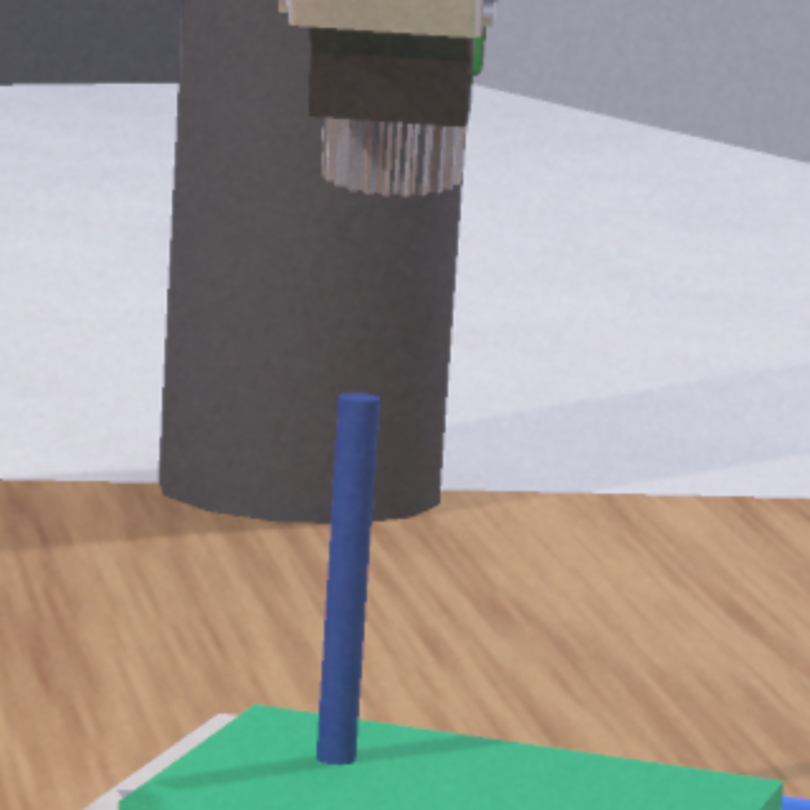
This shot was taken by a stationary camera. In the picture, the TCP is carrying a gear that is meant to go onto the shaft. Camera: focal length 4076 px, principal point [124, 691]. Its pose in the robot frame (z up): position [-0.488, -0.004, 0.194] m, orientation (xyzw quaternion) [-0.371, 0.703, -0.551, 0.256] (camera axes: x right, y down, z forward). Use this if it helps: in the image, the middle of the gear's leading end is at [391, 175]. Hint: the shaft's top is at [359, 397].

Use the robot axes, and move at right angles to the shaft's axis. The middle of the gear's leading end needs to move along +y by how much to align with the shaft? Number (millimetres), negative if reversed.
3.1
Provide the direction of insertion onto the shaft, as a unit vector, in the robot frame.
[0.00, 0.00, -1.00]
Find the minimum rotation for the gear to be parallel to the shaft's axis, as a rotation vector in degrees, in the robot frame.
[6, 7, 0]
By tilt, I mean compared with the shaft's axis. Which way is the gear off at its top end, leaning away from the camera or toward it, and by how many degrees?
Toward the camera, 9.3°
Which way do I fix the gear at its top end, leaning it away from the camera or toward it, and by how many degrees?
Away from the camera, 9.3°
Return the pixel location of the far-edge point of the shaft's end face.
[359, 393]
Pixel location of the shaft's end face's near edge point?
[359, 401]
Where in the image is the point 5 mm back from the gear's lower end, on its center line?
[393, 143]
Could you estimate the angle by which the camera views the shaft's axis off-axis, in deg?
79.1°
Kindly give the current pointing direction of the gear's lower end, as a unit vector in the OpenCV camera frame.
[-0.03, 0.91, 0.41]
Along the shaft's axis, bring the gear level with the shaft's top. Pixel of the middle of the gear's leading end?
[376, 396]
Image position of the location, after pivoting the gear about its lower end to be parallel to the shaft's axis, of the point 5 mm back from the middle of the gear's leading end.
[393, 142]
